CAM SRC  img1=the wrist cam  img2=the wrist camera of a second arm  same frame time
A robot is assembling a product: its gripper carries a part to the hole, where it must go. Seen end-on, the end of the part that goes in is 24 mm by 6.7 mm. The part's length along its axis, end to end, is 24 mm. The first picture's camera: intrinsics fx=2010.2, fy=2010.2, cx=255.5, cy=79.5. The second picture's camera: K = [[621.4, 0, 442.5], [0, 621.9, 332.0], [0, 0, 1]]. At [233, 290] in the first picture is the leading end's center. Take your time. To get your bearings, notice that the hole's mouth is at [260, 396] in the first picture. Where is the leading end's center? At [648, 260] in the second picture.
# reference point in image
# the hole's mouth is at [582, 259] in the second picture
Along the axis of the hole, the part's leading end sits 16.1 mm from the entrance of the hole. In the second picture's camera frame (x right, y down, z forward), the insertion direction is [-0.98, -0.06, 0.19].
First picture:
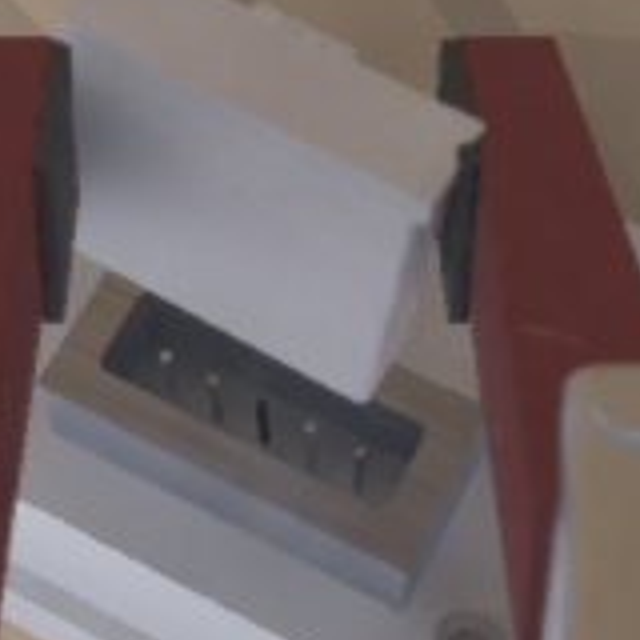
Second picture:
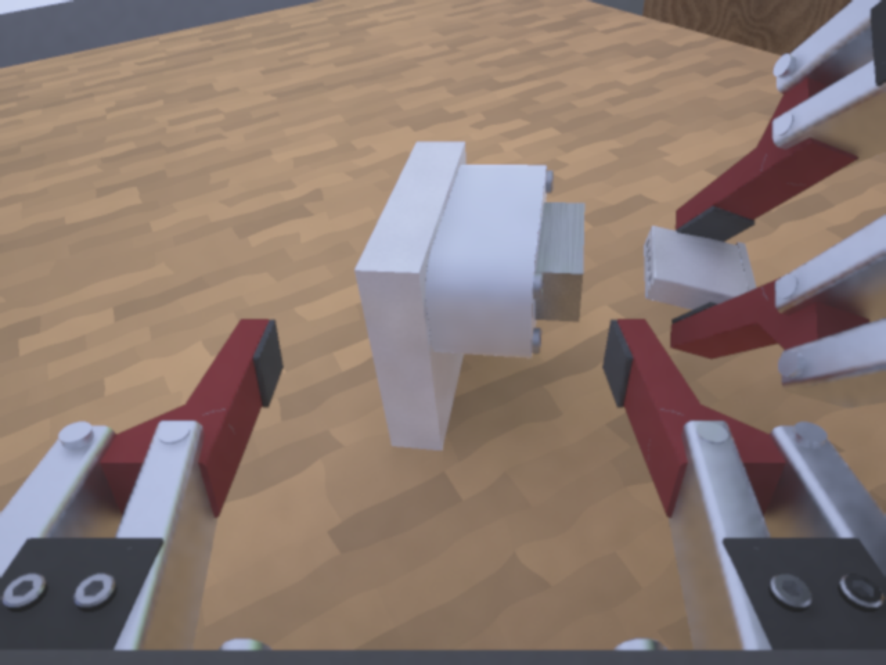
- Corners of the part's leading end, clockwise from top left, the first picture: [111, 179], [408, 336], [363, 408], [60, 244]
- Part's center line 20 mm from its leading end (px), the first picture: [262, 109]
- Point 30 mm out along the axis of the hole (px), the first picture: [240, 218]
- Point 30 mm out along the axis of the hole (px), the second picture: [709, 264]
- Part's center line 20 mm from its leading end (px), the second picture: [729, 279]
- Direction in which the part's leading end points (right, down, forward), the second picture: [-0.97, -0.24, 0.08]
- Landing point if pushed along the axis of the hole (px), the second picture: [582, 258]
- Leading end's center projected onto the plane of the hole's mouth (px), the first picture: [244, 378]
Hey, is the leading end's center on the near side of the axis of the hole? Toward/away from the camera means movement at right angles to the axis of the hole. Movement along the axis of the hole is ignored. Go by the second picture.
No
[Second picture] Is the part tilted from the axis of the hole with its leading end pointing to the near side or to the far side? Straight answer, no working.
Near side
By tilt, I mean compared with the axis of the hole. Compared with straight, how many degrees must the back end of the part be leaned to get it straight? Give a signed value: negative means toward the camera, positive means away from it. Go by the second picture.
-4°
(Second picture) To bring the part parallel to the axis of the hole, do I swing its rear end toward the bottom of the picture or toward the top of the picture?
Up
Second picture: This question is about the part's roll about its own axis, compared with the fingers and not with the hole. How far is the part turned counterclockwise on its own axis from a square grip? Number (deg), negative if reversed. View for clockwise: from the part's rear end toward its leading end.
-30
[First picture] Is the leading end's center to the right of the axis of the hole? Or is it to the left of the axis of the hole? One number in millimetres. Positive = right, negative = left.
-1.0
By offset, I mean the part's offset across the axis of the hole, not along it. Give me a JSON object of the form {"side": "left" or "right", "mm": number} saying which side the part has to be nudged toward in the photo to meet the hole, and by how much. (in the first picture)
{"side": "right", "mm": 1.0}
